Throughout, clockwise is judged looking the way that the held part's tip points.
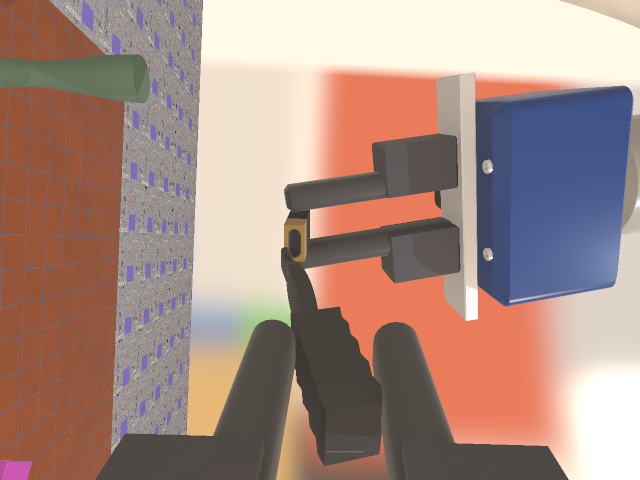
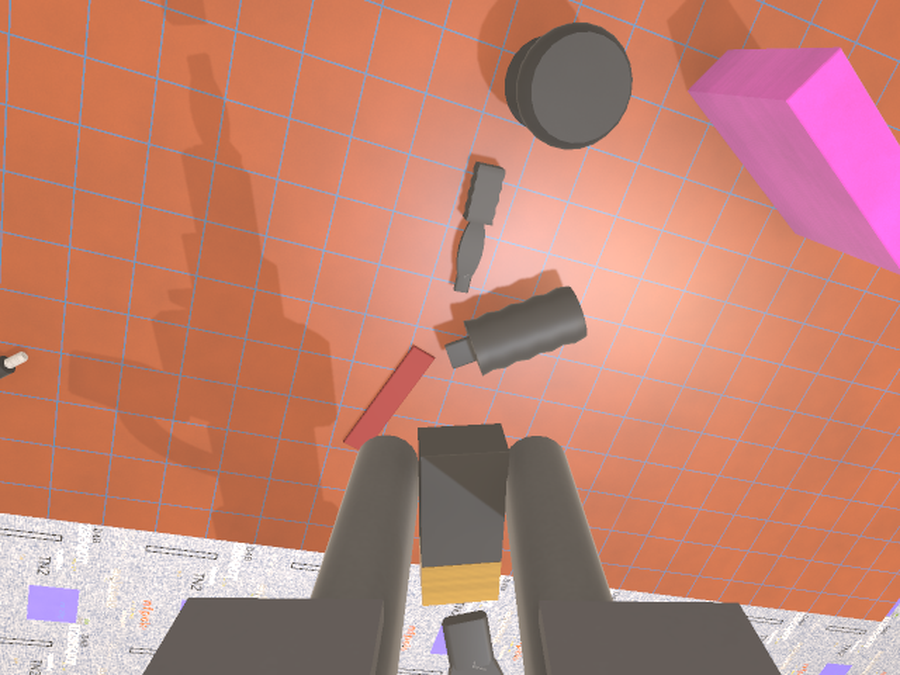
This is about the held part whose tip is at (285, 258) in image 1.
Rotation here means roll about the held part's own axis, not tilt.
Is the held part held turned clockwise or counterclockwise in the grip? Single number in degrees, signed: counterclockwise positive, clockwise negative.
-1
